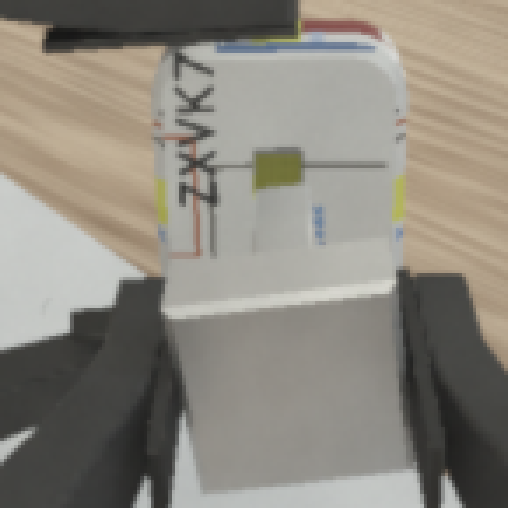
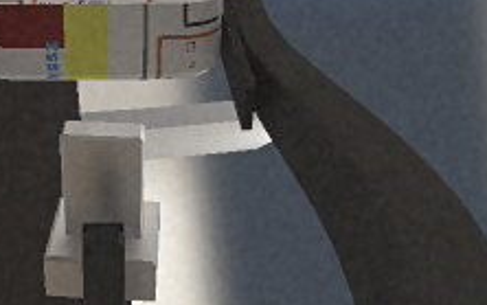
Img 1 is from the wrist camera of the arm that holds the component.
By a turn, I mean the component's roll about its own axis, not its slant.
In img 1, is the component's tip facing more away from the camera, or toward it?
away
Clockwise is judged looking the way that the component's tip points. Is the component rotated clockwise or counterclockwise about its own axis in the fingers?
counterclockwise
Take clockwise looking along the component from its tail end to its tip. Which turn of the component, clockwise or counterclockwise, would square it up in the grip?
clockwise
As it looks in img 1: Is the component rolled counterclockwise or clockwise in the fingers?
counterclockwise
